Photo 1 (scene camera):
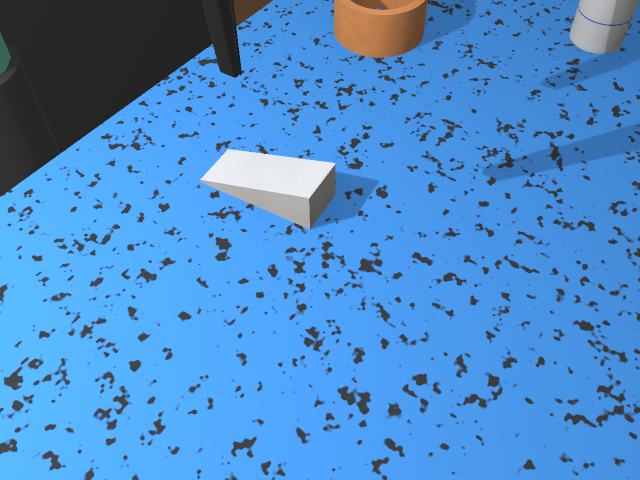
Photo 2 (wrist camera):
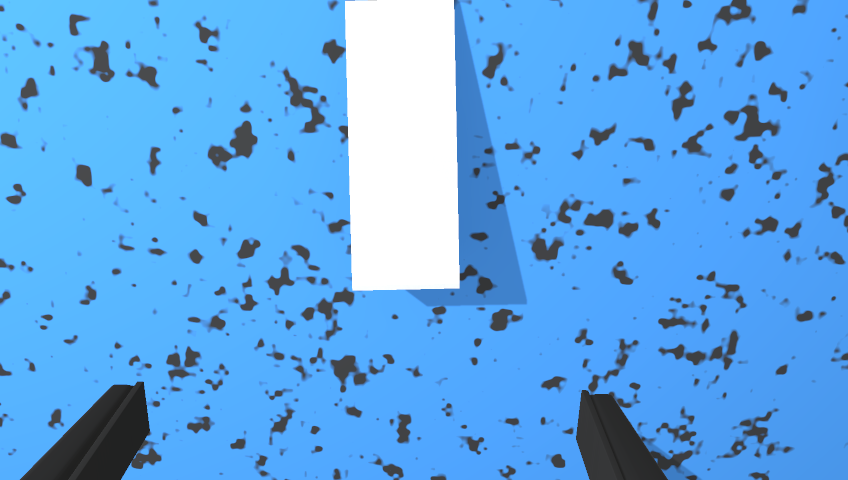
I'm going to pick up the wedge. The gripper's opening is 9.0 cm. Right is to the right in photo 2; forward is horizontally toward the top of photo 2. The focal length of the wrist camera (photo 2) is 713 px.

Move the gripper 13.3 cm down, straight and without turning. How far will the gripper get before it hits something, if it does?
All the way
